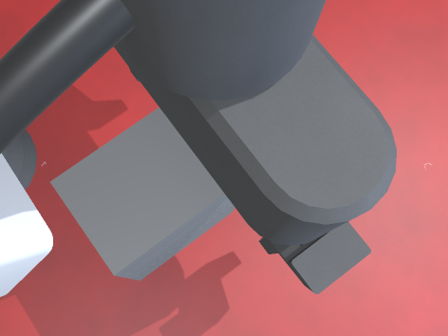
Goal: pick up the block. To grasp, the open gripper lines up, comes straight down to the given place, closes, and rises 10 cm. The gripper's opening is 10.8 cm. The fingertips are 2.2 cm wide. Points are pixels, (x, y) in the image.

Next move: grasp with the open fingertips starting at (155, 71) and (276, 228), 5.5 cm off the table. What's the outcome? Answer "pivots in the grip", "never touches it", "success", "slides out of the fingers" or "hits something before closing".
success
